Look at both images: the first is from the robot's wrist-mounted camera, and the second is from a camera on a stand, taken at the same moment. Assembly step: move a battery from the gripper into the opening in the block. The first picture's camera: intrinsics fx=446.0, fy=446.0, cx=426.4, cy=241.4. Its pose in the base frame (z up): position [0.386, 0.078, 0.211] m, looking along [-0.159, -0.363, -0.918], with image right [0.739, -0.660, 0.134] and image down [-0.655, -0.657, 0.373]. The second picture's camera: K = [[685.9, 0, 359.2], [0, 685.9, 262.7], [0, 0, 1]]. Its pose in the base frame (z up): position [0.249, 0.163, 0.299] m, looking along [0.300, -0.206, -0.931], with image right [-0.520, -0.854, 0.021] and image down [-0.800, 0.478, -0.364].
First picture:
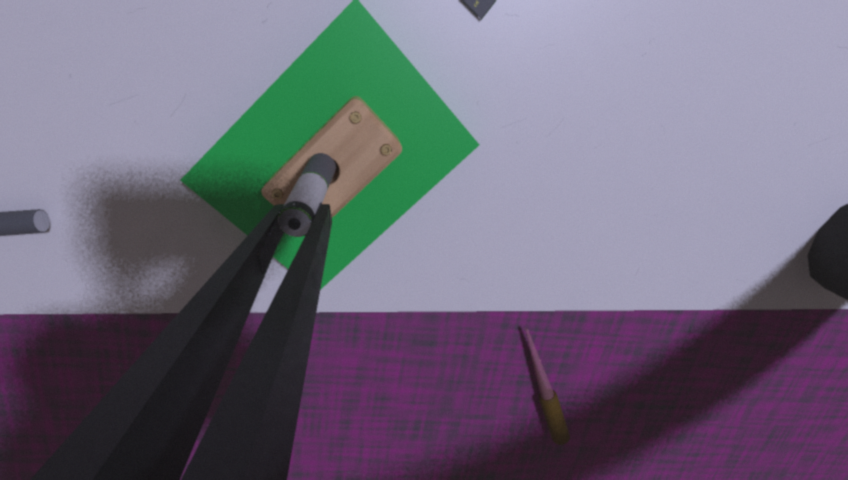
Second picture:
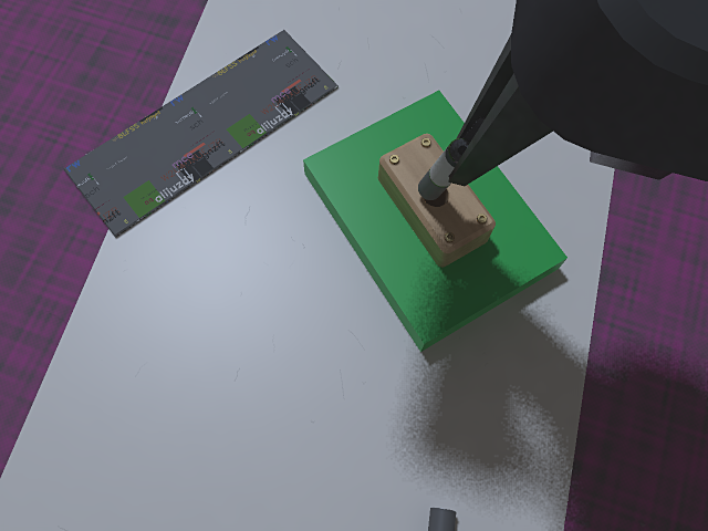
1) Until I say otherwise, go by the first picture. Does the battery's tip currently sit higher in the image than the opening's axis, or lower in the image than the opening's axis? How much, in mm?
higher, 3 mm

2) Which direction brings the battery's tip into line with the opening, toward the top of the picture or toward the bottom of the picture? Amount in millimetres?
down, 3 mm

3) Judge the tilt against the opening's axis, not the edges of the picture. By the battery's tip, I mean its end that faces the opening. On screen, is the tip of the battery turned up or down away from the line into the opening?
up

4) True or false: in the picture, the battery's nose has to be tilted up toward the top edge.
False

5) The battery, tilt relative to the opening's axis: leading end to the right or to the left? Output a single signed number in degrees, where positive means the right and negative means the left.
7.0
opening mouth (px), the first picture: (325, 171)
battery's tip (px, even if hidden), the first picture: (322, 165)
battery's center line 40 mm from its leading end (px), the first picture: (297, 216)
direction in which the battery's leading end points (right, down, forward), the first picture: [-0.01, -0.54, 0.84]
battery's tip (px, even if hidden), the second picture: (429, 188)
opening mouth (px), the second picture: (435, 194)
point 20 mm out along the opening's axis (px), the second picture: (441, 172)
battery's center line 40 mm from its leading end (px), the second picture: (458, 155)
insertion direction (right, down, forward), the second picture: [-0.02, 0.36, 0.93]
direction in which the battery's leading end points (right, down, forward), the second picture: [-0.18, 0.21, 0.96]
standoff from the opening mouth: 5 mm
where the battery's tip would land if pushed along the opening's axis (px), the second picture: (428, 194)
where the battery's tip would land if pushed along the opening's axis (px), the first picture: (323, 162)

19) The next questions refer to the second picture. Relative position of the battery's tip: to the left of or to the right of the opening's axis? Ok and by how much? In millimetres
left, 3 mm

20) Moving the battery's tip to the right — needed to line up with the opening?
yes
